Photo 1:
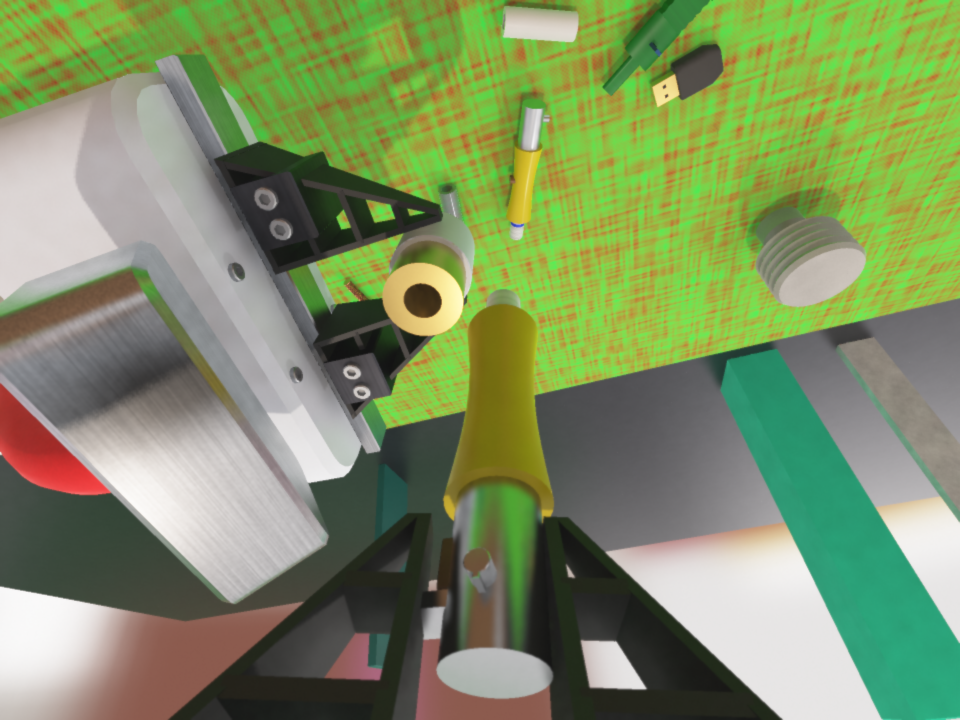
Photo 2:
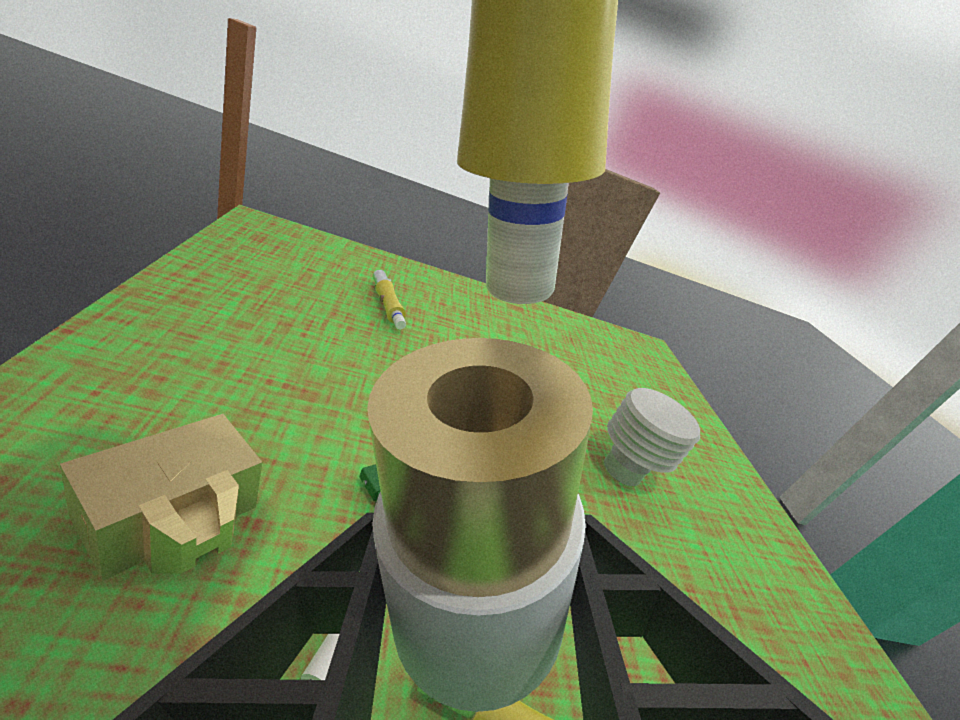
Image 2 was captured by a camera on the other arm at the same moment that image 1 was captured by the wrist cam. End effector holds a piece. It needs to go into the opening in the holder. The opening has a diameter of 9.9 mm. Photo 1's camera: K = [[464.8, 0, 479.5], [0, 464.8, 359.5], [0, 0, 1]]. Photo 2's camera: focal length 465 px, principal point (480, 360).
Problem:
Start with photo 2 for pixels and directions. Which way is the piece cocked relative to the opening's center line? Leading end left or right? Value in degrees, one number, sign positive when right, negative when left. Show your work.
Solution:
Leading end at (519, 288)
20 mm back along its center line: (534, 109)
If it were straight, that would be at (530, 108)
The difference has a component of 4.0 px right
At about 9.9 px/mm, that's 4.0 / 9.9 = 0.4 mm
Its back end leans asin(0.4 / 20) = 1° that way, so its leading end points left
Final answer: -1

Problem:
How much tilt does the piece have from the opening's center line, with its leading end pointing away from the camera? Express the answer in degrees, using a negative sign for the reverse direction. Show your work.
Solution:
If it were straight, the piece would be seen about 65° from end-on
It's seen about 63° from end-on
Its back end leans 65 - 63 = 2° closer to the camera, so its leading end points farther from the camera
Final answer: 2

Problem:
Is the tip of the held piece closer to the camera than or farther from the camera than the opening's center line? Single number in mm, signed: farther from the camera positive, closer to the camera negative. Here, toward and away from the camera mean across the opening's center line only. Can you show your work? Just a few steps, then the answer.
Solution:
Photo 2: leading end at (519, 288), opening at (480, 395)
Photo 1: leading end at (503, 303), opening at (422, 301)
Let g be the gap along the axis, d the offset away from photo 2's camera, and s the offset to the right in photo 2
s ≈ 3.8 mm
In photo 2 it looks 13.6 mm out along the axis: 0.78 g + 0.62 d - 0.03 s = 13.6
In photo 1 it looks 19.3 mm across the axis (right is positive): 0.87 d + 0.5 s = 19.3
Solving: g = 1.7 mm, d = 20.0 mm
Final answer: 20.0

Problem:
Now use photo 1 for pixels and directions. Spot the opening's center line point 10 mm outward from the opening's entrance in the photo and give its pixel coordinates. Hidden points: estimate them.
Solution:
(417, 320)

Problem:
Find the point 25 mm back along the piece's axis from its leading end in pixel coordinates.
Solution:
(501, 361)

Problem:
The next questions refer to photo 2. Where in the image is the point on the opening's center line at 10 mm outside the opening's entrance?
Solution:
(481, 298)

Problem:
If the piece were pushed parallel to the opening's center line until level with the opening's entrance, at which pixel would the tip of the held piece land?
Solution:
(519, 298)

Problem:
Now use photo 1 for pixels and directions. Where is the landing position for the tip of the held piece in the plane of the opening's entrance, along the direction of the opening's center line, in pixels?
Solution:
(503, 301)

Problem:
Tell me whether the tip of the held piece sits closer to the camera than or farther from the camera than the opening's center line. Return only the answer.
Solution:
Closer
